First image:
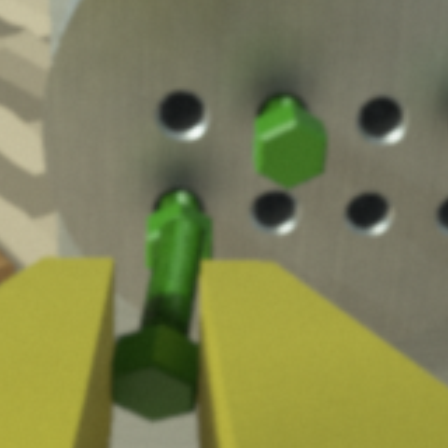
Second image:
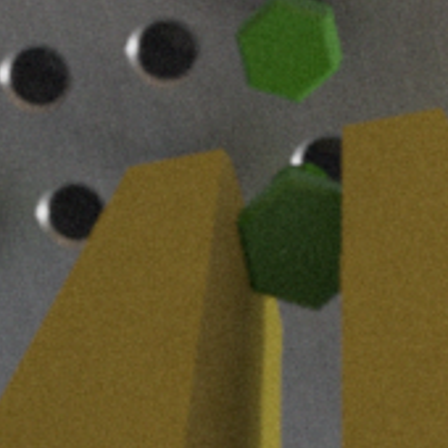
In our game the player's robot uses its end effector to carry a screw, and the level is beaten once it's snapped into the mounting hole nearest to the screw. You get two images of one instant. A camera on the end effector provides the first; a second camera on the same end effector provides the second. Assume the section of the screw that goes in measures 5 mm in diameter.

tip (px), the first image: [183, 231]
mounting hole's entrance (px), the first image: [181, 115]
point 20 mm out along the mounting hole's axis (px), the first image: [183, 202]
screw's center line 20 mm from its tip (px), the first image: [155, 378]
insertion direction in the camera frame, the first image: [-0.01, -0.48, 0.88]
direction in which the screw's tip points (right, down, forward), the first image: [0.13, -0.61, 0.78]
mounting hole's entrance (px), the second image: [329, 167]
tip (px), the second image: [300, 193]
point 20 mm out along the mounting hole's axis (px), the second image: [311, 247]
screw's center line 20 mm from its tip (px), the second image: [302, 239]
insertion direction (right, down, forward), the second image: [0.09, -0.27, 0.96]
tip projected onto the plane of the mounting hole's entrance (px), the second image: [318, 124]
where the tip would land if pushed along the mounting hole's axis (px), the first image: [181, 146]
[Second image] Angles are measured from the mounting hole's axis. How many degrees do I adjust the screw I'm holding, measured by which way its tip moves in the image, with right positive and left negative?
3°
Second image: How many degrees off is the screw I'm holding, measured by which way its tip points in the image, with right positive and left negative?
-3°
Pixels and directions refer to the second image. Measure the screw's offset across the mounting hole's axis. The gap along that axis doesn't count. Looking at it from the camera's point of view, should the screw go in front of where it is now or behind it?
behind
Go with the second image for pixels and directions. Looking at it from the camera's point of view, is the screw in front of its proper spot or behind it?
front
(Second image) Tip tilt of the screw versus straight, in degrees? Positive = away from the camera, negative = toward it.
+11°
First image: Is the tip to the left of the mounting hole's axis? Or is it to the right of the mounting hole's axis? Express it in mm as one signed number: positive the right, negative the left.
-0.1
